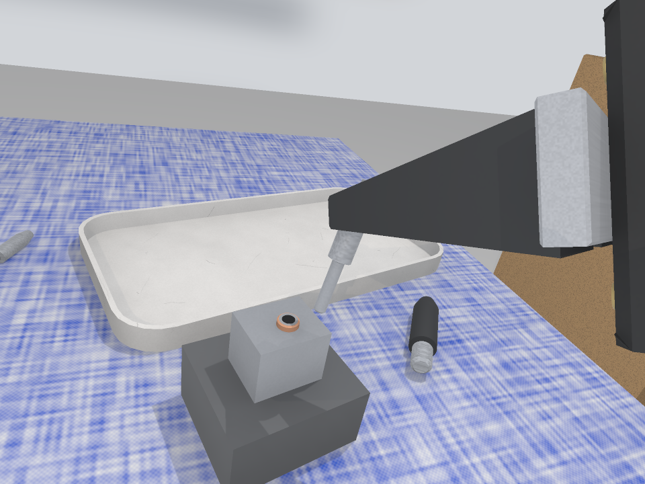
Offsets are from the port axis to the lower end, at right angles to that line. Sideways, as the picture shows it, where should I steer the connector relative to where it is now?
Further left
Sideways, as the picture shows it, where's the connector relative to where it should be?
Too far right
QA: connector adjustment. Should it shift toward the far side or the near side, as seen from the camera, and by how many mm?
Far side, 5 mm
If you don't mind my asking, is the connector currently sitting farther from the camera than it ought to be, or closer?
closer
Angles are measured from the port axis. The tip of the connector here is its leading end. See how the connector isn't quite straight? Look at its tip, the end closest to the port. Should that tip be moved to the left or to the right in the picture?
Right
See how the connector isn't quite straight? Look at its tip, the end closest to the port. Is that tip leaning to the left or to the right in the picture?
Left
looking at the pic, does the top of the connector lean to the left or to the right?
right
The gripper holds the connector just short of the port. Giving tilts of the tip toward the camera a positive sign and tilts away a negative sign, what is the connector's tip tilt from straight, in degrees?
+15.3°
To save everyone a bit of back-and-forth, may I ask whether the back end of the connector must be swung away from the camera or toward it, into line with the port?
Toward
